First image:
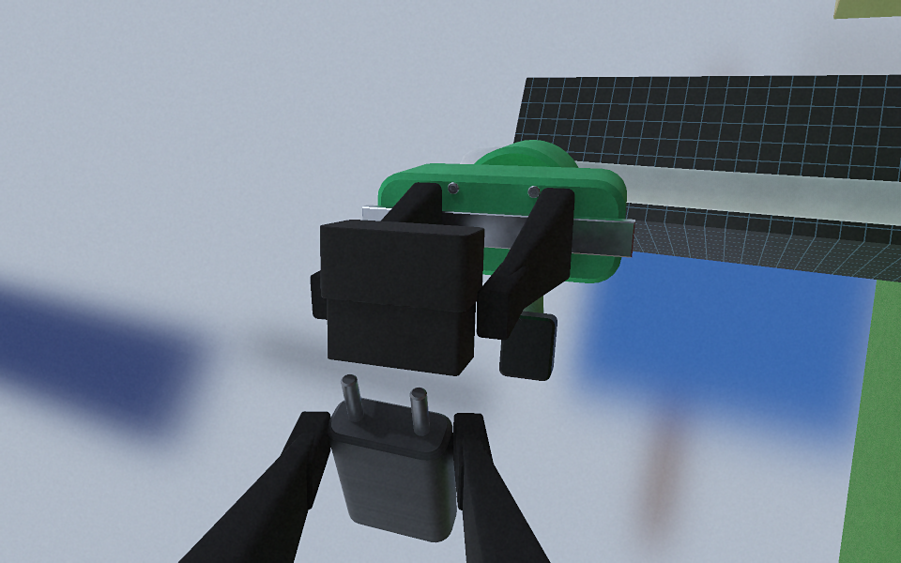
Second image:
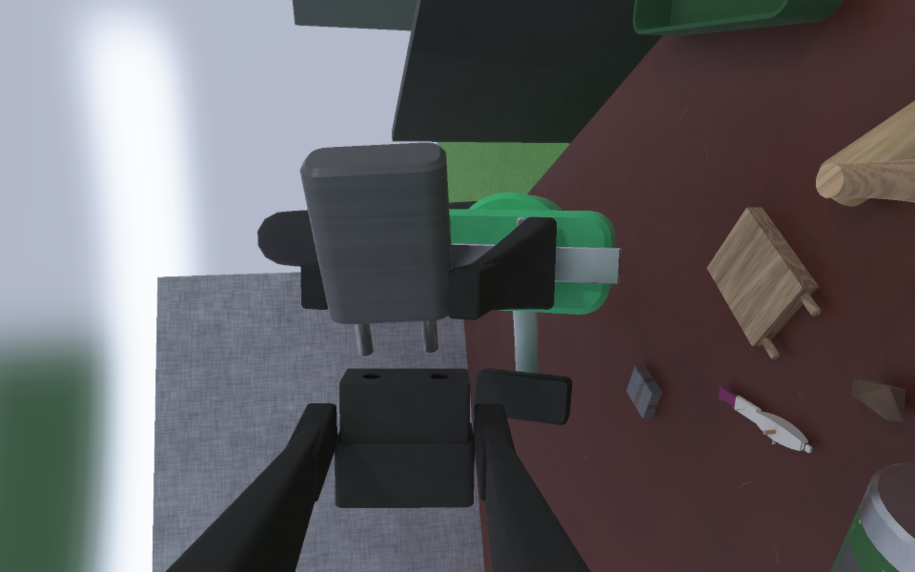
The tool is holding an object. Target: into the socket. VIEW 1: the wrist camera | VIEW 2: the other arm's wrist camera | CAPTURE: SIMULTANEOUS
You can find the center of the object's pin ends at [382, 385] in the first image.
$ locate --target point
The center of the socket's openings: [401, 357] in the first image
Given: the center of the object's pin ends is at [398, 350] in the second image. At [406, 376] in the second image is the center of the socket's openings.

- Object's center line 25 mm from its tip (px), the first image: [392, 445]
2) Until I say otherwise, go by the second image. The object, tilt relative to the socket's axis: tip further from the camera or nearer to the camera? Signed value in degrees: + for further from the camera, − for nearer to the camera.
27
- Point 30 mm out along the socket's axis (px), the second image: [406, 270]
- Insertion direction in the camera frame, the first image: [0.03, -0.98, -0.20]
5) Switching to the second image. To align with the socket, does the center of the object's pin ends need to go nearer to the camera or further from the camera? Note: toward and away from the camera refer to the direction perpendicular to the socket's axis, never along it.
Nearer
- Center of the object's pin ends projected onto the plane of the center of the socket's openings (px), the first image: [383, 364]
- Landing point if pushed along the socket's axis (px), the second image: [398, 370]
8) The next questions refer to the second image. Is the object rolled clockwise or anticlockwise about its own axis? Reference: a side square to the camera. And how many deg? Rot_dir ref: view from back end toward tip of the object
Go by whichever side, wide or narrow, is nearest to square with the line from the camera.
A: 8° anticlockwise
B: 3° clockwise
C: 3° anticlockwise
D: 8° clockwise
D
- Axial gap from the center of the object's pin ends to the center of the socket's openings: 5.8 mm
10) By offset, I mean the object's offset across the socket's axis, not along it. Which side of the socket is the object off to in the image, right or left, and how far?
Left, 2.2 mm
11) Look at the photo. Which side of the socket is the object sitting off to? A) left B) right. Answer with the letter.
A
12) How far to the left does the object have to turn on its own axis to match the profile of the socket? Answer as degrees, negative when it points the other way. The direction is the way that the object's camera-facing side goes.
-1
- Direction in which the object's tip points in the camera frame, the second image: [0.04, 0.82, 0.56]
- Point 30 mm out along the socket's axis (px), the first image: [400, 462]
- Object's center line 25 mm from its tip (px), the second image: [389, 279]
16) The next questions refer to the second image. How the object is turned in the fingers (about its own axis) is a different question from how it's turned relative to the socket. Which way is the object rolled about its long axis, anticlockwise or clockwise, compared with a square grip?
Anticlockwise
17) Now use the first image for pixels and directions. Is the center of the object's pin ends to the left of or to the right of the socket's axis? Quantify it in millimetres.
4.8 mm left
